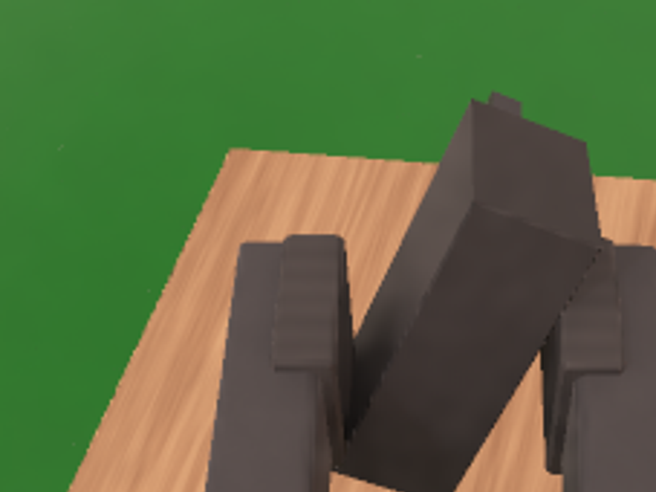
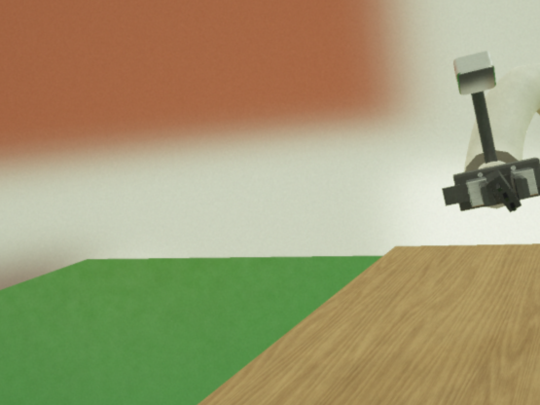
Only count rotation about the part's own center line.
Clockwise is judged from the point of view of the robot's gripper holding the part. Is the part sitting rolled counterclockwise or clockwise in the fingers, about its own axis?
clockwise
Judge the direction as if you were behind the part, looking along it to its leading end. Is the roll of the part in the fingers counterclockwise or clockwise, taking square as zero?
clockwise
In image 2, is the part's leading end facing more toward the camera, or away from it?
toward
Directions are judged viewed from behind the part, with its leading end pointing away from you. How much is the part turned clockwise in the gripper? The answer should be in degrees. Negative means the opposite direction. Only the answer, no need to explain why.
23
